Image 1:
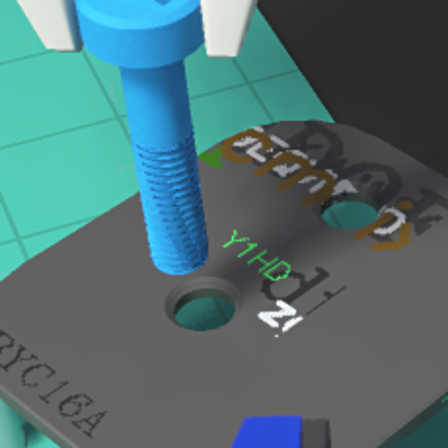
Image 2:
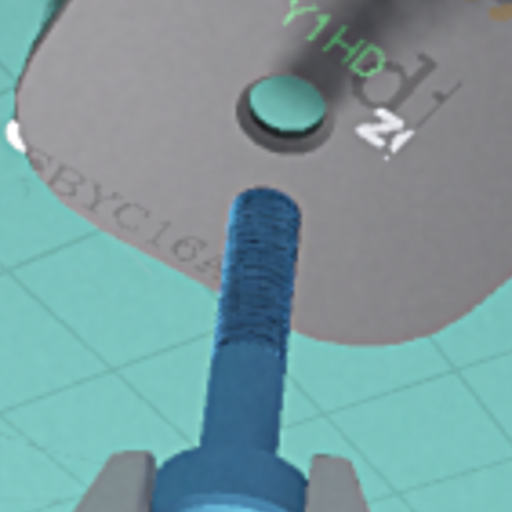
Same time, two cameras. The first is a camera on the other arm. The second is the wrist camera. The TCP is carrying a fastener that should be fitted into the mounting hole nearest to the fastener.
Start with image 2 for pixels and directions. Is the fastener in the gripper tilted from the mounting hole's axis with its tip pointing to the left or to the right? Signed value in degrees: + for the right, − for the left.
-1.0

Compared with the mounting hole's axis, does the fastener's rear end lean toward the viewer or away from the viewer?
away

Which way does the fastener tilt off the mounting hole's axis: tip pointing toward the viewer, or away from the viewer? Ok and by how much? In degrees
toward, 2.3 degrees

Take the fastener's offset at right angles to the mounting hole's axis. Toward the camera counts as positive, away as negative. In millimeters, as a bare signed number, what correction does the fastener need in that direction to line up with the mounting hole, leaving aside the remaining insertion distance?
3.7

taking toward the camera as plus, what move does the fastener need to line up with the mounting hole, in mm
+3.7 mm

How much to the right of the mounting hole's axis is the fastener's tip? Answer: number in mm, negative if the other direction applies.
-0.7

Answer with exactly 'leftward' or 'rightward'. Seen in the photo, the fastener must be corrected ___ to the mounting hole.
rightward
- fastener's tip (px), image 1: x=180, y=255
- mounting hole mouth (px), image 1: x=204, y=303
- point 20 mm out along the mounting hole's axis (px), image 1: x=189, y=193
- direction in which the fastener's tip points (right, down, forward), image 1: [0.00, 0.64, 0.77]
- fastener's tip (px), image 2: x=266, y=211
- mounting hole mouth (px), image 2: x=285, y=115
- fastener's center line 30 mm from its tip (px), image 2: x=241, y=429
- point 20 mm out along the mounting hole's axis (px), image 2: x=269, y=239
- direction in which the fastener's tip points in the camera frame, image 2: [0.02, -0.85, 0.53]
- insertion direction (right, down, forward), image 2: [0.03, -0.82, 0.57]
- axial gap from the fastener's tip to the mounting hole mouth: 12.0 mm
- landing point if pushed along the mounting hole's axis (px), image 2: x=276, y=139
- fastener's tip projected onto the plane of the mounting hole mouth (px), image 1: x=189, y=319

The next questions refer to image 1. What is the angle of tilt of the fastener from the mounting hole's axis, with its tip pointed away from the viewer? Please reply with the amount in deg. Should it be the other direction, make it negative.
2.6

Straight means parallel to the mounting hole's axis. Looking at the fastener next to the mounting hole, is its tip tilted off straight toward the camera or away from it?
Its tip is tilted off away from the camera.
